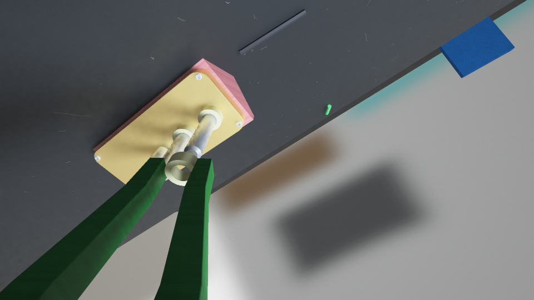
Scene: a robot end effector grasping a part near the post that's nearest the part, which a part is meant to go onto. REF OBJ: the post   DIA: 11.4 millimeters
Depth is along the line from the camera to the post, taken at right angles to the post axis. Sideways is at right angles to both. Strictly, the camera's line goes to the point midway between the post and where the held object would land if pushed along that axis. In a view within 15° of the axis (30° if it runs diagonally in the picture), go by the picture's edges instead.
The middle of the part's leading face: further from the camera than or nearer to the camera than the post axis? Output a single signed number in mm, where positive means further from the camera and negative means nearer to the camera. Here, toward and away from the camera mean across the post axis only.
0.7
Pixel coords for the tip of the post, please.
(191, 154)
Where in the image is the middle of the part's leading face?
(185, 164)
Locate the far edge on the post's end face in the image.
(189, 158)
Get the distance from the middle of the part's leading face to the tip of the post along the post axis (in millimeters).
10.4
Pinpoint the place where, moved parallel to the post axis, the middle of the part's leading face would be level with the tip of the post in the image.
(190, 154)
